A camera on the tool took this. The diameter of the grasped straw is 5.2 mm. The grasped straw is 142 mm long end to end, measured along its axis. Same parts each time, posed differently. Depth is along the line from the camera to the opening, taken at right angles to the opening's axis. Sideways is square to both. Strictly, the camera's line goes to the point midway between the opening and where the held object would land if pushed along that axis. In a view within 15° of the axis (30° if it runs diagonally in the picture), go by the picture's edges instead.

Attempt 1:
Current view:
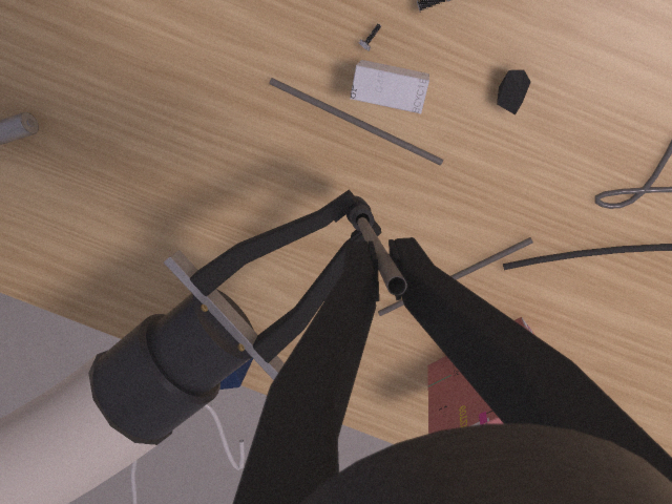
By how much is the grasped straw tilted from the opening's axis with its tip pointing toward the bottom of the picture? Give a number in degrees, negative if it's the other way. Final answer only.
0
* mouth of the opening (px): [362, 220]

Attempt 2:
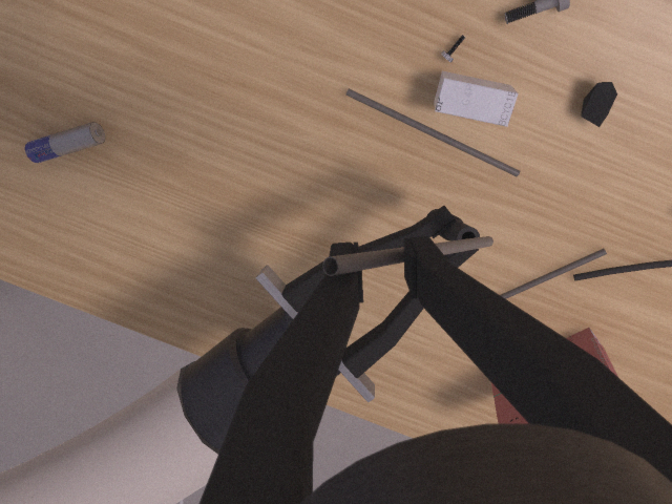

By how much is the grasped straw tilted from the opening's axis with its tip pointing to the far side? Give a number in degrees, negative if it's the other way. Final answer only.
+33
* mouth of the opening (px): [468, 238]

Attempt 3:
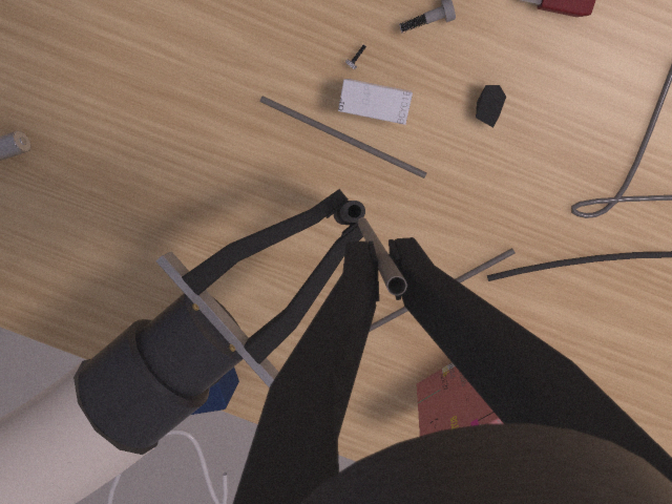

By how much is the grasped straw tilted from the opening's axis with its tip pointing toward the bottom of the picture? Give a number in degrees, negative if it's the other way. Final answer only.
-7
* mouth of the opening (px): [354, 211]
